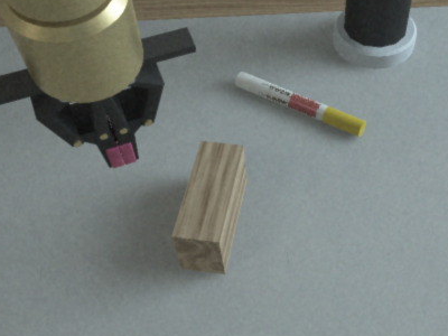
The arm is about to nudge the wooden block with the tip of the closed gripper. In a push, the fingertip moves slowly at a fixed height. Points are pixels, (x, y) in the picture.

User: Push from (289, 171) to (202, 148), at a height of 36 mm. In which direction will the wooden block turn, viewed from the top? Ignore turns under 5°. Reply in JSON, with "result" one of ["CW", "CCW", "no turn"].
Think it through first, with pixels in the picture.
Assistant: In the picture, it goes mostly left.
The center of mass is at (212, 206). Projected to the push's height, it's at (211, 198).
The push's line passes above the center of mass.
Pushing left, above the center of mass, turns it counterclockwise.
Answer: {"result": "CCW"}
